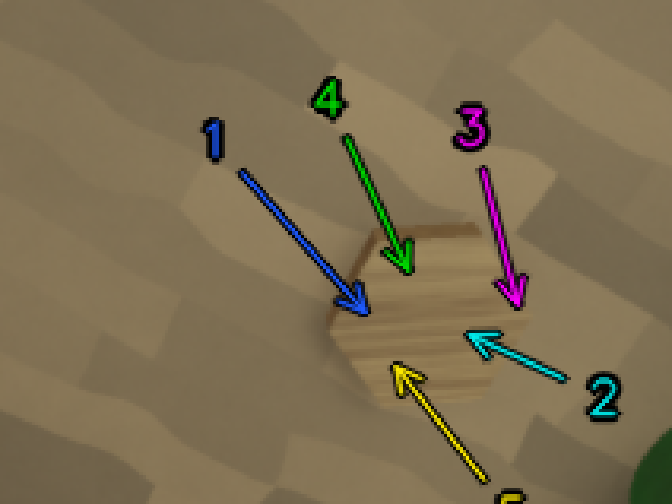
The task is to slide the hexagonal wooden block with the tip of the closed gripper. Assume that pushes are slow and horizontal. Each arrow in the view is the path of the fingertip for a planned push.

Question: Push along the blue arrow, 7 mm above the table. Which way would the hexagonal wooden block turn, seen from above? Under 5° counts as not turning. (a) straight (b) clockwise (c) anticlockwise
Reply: c
